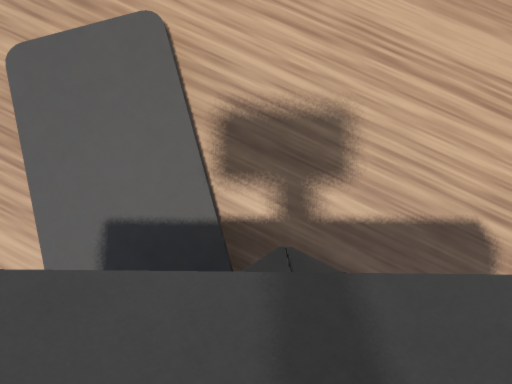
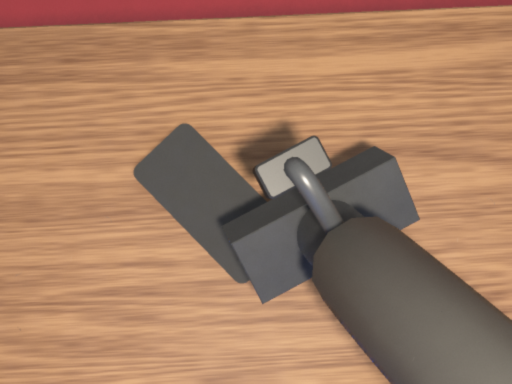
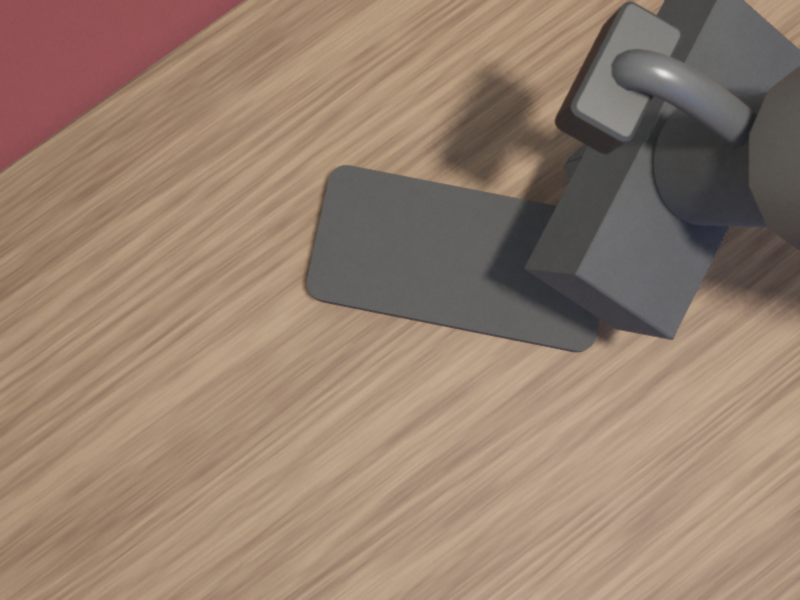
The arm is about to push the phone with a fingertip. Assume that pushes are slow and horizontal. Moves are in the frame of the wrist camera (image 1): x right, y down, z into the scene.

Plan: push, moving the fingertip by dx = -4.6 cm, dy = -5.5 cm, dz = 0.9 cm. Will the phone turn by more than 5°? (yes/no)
yes
